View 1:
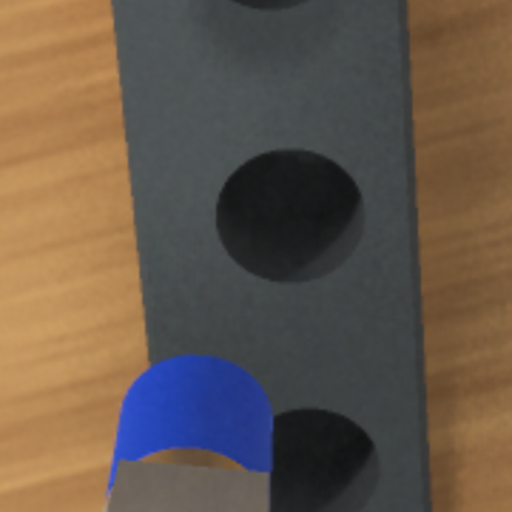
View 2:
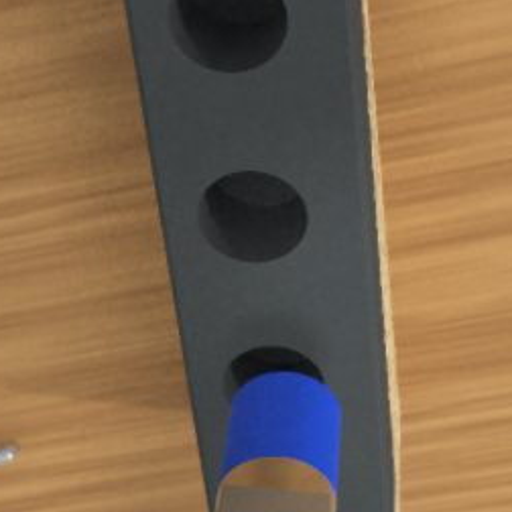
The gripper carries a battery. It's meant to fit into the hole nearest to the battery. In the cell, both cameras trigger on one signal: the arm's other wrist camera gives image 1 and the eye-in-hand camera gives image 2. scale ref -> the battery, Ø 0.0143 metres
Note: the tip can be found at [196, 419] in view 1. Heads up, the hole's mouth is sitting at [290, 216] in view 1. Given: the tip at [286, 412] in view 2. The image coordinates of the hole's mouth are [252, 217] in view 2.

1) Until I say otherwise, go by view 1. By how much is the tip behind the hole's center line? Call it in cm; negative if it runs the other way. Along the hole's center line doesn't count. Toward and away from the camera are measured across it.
-0.03
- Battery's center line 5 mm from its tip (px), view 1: [193, 448]
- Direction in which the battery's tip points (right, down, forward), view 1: [-0.03, -0.35, 0.94]
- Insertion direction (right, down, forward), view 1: [-0.03, -0.35, 0.94]
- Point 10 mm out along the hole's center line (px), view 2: [246, 254]
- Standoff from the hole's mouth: 4.38 cm
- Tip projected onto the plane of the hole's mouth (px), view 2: [306, 223]
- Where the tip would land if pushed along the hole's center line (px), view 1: [217, 210]
